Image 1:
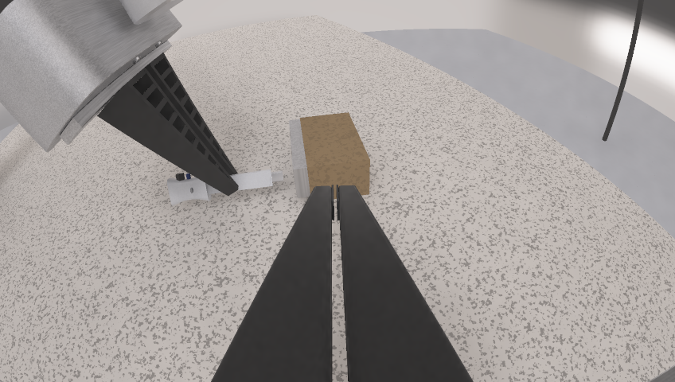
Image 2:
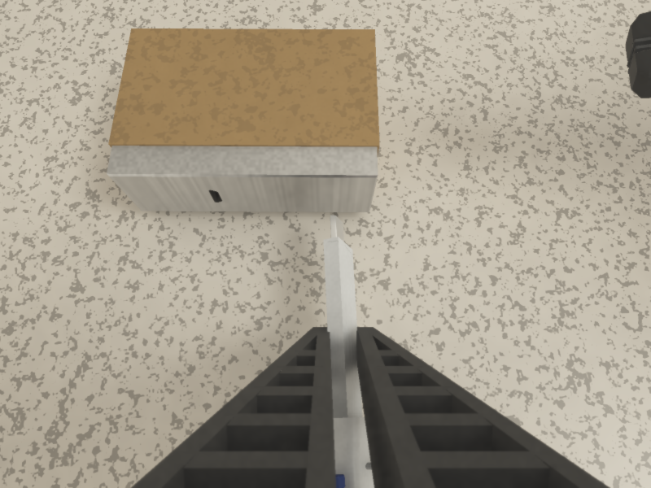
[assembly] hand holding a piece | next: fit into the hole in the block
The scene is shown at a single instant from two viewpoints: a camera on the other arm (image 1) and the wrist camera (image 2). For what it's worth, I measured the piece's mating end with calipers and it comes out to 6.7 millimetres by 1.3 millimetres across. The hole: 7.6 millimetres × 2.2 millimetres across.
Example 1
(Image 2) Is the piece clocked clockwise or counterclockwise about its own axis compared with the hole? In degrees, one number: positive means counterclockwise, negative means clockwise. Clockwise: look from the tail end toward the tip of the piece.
+23.7

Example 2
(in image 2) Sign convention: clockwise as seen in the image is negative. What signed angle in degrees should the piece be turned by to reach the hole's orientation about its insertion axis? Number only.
-23.7

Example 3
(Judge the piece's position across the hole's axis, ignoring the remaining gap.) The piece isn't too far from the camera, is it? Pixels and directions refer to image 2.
No, it isn't.

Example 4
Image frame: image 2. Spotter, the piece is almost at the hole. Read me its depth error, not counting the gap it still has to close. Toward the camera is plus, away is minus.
+5 mm

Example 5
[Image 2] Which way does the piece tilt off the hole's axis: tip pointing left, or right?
left

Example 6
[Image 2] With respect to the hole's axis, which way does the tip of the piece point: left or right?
left

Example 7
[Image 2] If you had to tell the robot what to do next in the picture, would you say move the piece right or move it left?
I'd say move it left.

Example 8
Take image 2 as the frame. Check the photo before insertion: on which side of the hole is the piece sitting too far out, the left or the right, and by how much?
The right, 33 mm

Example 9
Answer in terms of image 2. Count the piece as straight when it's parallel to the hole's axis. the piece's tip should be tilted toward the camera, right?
yes

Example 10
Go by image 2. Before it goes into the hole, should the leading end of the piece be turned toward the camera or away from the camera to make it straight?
toward
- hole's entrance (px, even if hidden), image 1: (291, 149)
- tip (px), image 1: (283, 175)
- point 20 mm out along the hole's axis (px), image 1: (264, 153)
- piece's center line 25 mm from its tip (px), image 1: (244, 181)
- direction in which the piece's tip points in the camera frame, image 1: [0.98, -0.13, 0.15]
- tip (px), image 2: (337, 219)
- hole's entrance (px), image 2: (215, 196)
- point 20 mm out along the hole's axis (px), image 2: (209, 266)
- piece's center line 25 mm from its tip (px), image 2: (342, 312)
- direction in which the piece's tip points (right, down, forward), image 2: [-0.04, -0.93, 0.37]
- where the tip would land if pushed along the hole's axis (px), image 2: (336, 195)
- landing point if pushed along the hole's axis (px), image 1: (294, 174)
